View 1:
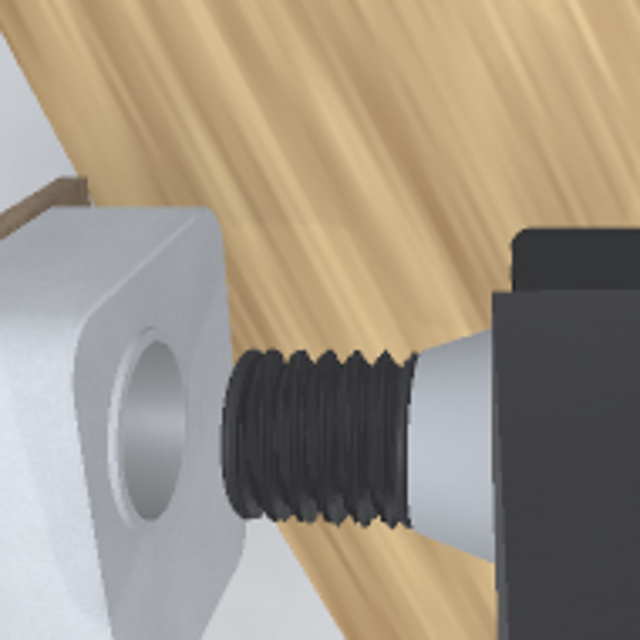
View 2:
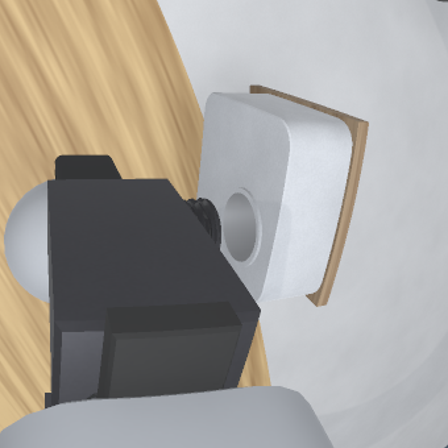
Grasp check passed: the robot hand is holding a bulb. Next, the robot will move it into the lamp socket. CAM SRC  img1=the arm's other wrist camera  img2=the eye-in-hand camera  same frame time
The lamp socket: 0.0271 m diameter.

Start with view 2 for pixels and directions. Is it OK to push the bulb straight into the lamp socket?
Yes. It's lined up and straight, so guide it straight in.

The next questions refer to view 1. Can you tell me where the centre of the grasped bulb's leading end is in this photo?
(244, 433)

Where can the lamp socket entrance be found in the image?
(155, 431)

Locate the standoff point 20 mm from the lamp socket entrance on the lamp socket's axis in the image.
(284, 438)

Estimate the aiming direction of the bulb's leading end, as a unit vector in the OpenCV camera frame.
[-0.98, -0.02, 0.18]

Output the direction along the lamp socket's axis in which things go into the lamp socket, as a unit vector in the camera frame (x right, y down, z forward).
[-0.98, -0.02, 0.18]

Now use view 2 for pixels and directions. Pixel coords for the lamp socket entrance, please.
(238, 227)

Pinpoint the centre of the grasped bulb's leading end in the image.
(207, 231)

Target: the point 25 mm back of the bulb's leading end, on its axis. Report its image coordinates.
(147, 236)

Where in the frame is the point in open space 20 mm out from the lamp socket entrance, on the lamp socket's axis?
(193, 231)

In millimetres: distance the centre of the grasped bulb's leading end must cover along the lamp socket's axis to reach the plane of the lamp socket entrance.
14 mm

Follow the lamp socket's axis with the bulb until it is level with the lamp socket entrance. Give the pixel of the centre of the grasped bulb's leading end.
(238, 228)

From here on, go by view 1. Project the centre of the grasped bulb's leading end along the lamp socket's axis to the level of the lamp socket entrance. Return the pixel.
(155, 428)
